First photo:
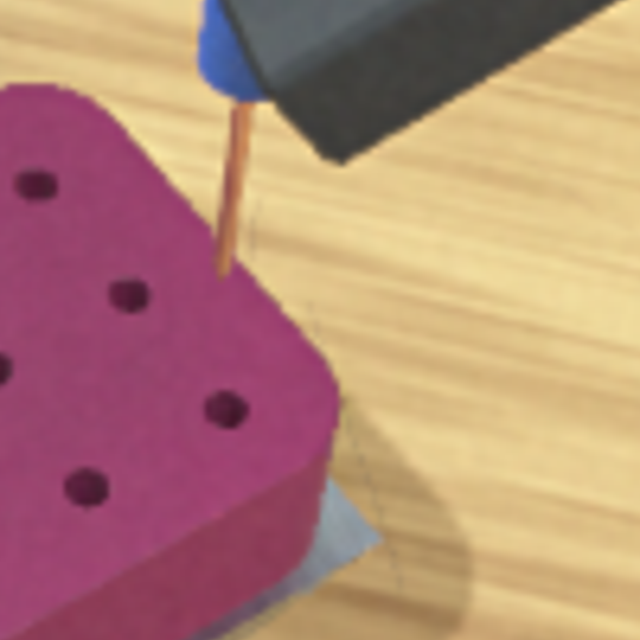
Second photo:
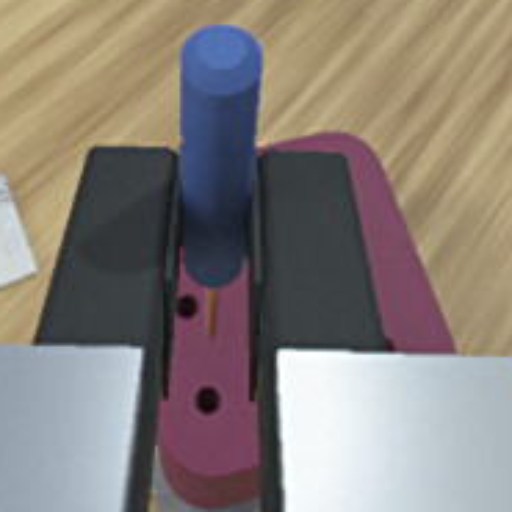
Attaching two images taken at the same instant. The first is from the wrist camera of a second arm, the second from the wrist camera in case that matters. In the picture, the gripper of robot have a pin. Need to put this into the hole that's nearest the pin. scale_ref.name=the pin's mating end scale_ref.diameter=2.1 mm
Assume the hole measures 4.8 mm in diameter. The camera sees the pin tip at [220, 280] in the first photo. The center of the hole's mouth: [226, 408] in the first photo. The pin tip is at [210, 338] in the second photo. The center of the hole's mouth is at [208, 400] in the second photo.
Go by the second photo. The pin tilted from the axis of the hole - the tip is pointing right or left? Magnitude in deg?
0°
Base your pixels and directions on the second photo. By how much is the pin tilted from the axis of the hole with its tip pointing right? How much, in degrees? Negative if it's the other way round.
0
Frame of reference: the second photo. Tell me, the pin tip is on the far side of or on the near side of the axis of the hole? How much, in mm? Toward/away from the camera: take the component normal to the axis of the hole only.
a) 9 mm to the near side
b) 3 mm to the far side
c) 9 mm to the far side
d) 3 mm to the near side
b
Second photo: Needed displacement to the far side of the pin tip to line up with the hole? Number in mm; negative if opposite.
-3
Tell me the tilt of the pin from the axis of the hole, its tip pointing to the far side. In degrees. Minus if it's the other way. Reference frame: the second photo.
0
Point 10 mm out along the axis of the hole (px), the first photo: [234, 353]
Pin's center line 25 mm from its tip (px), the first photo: [241, 119]
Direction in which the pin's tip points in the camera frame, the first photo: [-0.12, 0.58, 0.80]
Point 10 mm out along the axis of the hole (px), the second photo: [208, 382]
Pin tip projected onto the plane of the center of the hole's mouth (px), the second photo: [209, 384]
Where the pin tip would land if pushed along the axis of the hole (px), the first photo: [202, 413]
